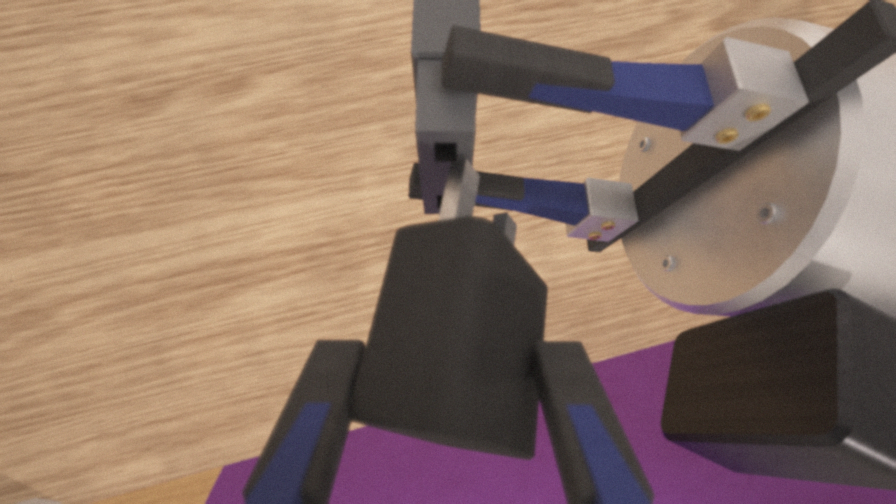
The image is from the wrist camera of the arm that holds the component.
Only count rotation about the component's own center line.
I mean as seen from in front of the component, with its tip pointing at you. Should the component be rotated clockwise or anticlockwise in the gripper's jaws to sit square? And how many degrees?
31° anticlockwise
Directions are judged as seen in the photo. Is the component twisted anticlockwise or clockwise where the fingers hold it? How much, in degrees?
31° anticlockwise
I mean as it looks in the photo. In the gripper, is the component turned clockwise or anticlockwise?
anticlockwise
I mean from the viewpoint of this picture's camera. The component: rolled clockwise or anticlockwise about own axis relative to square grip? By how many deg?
31° anticlockwise
